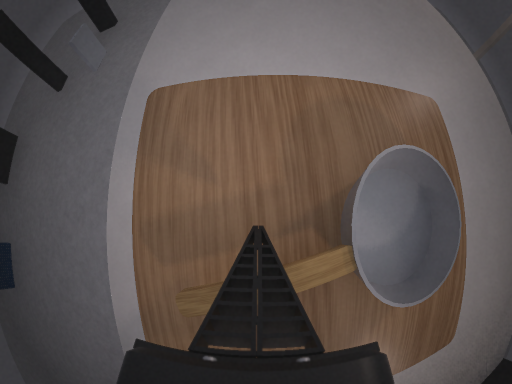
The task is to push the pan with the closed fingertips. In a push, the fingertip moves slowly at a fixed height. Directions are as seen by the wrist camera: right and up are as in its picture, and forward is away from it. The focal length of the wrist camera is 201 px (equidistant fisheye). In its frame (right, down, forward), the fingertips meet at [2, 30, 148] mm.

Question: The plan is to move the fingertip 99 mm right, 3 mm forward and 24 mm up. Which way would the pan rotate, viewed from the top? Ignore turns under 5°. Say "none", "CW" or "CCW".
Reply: CW
